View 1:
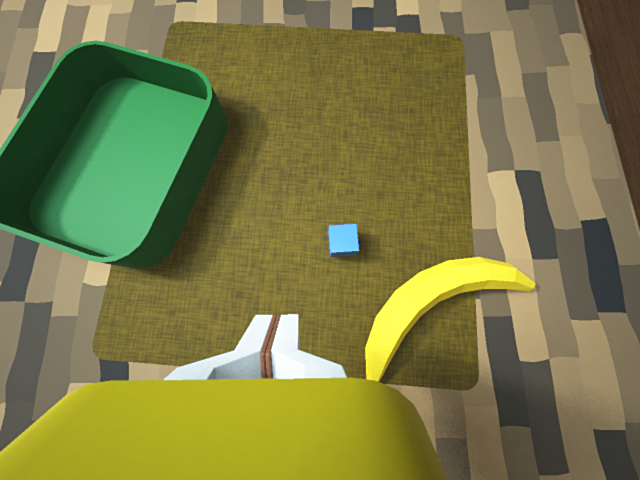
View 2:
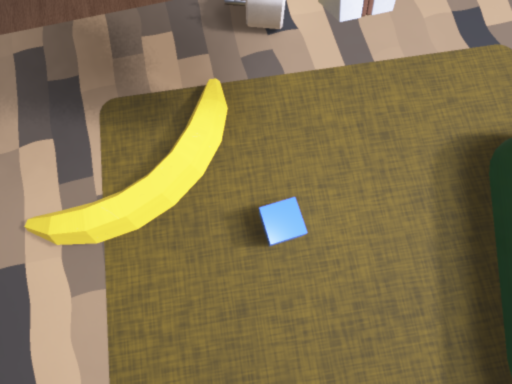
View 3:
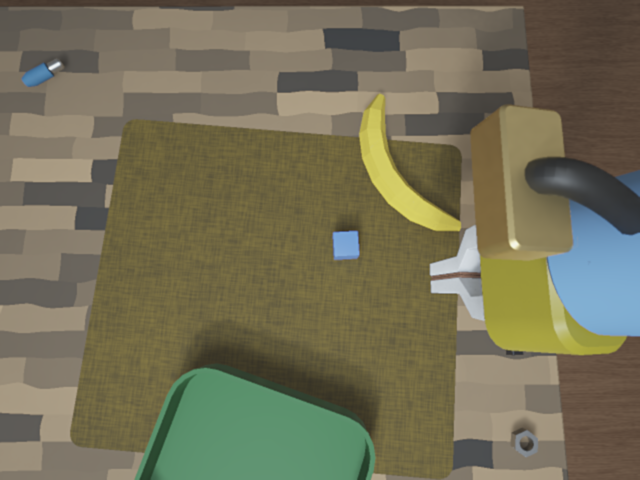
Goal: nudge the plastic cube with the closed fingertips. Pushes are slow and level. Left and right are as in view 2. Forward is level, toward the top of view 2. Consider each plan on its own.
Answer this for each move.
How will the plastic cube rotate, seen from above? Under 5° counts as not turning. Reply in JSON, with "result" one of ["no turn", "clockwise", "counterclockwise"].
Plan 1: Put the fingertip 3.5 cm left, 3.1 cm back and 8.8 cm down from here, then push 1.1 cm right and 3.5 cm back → {"result": "no turn"}
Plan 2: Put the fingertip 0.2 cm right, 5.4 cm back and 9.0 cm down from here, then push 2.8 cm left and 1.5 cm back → {"result": "counterclockwise"}
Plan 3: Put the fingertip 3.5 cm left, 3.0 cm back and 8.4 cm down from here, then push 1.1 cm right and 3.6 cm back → {"result": "no turn"}
